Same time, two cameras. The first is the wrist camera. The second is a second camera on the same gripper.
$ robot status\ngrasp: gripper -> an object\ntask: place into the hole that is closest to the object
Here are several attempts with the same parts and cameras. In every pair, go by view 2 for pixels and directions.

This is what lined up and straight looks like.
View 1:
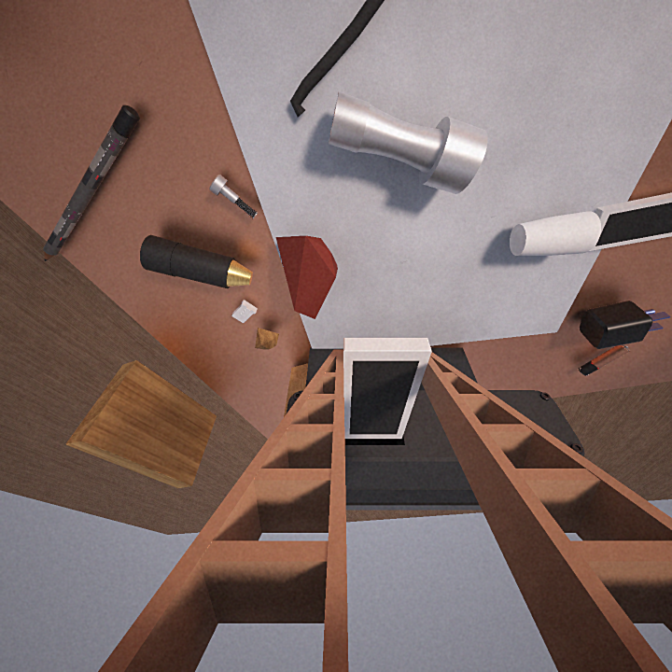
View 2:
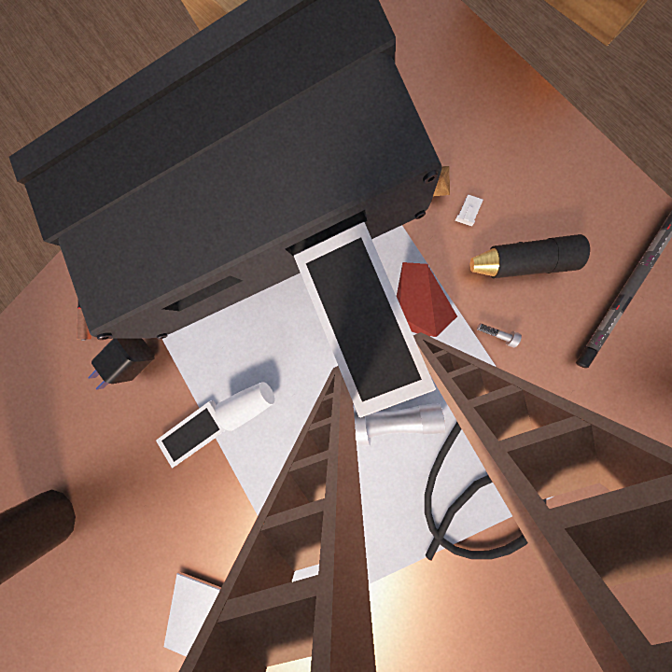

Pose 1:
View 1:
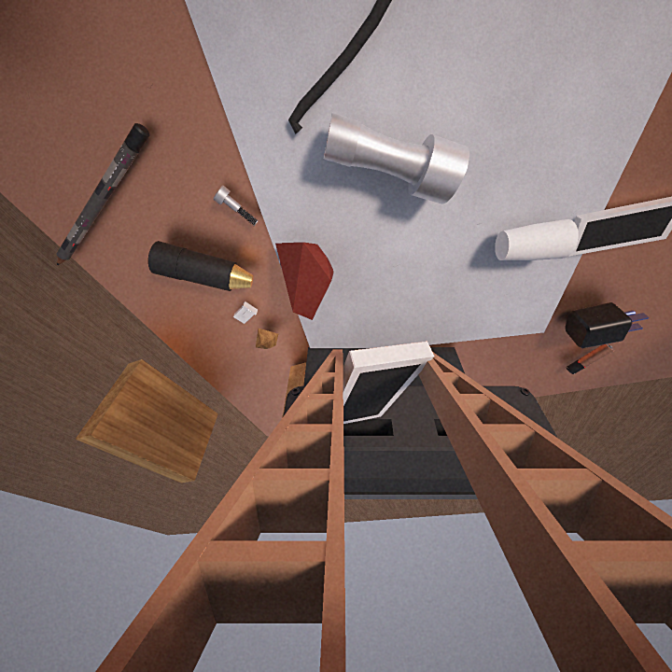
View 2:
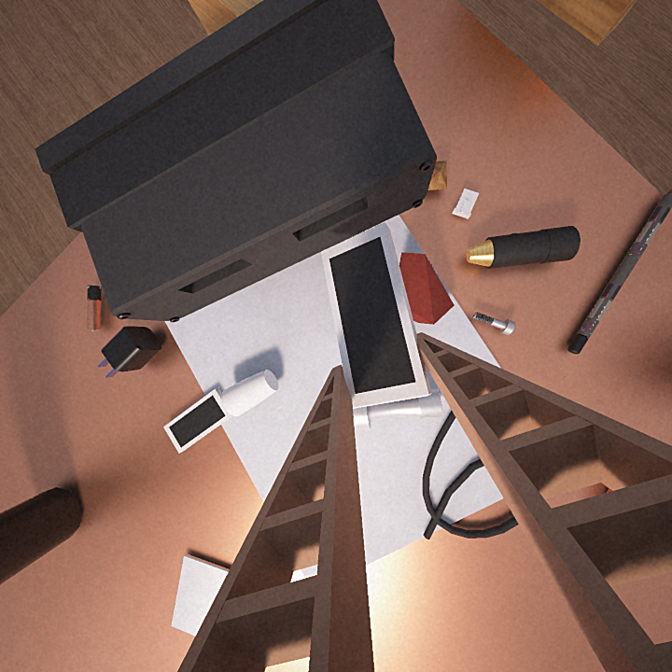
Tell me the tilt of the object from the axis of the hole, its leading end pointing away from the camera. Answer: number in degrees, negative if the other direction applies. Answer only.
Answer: 10.7
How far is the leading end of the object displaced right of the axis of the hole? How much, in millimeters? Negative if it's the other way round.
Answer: 5.7
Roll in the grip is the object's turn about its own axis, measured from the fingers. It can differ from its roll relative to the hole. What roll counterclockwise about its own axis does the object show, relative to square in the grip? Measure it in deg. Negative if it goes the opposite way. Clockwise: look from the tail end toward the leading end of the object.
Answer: 13.6
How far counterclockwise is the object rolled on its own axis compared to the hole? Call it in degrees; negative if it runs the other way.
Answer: 14.5
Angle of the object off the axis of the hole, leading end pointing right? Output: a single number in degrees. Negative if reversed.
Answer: 9.6
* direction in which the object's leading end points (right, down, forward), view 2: [-0.18, -0.96, 0.22]

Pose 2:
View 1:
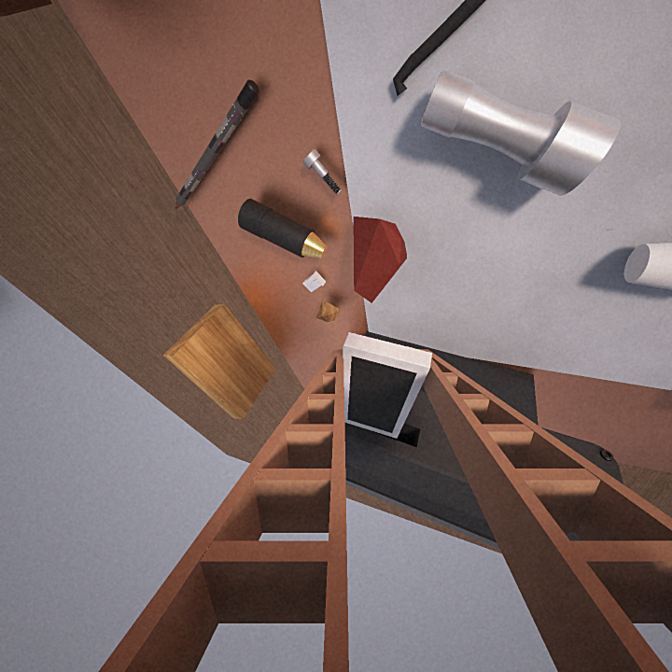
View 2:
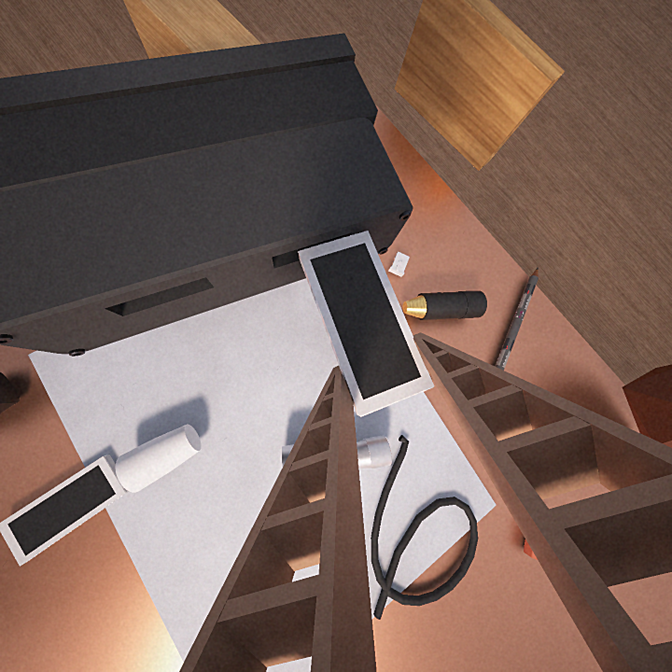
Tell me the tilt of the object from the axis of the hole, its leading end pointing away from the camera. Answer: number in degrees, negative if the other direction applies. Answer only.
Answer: 2.5
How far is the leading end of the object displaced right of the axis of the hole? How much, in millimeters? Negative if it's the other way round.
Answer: 8.7
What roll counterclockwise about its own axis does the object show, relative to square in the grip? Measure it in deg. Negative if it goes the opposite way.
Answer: -17.6
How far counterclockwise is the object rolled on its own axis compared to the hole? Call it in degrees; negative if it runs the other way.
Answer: 3.6
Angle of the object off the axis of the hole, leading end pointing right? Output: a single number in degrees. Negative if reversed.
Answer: 2.0
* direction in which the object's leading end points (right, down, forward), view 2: [-0.35, -0.92, 0.17]

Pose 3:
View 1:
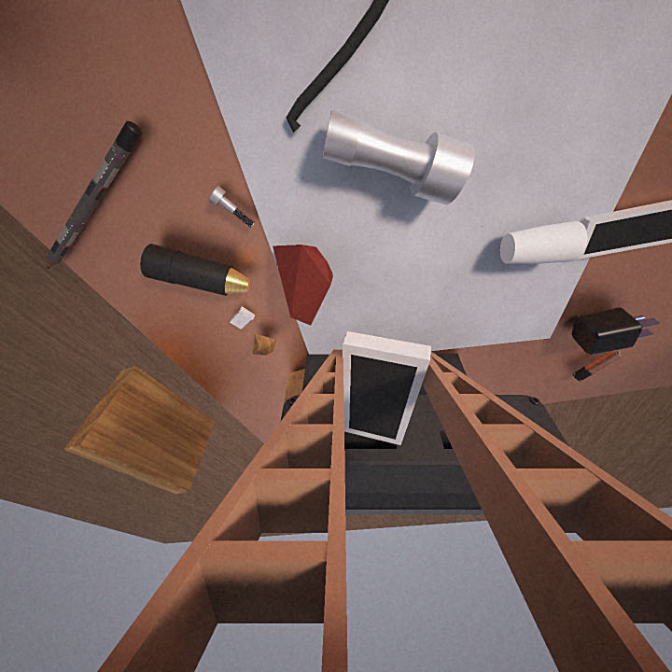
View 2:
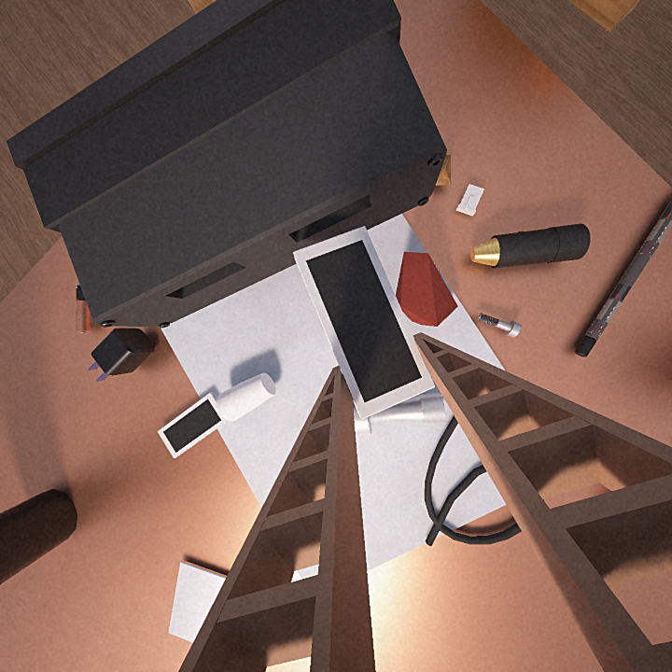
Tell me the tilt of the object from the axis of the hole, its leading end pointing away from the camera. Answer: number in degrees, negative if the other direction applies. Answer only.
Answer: 1.6
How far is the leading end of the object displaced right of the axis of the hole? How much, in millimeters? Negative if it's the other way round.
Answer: -3.8
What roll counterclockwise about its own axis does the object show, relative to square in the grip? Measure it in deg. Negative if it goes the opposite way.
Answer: -14.6
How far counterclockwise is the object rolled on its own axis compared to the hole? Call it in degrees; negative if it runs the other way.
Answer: -14.6
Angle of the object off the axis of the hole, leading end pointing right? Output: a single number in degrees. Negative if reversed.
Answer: -0.3
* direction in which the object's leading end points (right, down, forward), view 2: [-0.38, -0.92, 0.08]
